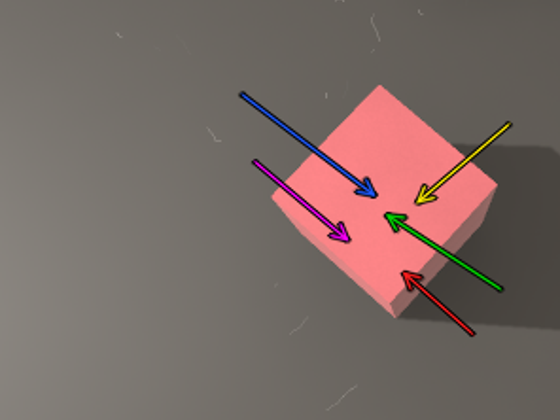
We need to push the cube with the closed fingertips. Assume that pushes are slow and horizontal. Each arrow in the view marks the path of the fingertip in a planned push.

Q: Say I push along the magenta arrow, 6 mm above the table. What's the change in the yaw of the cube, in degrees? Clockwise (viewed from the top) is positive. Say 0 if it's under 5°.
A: -34
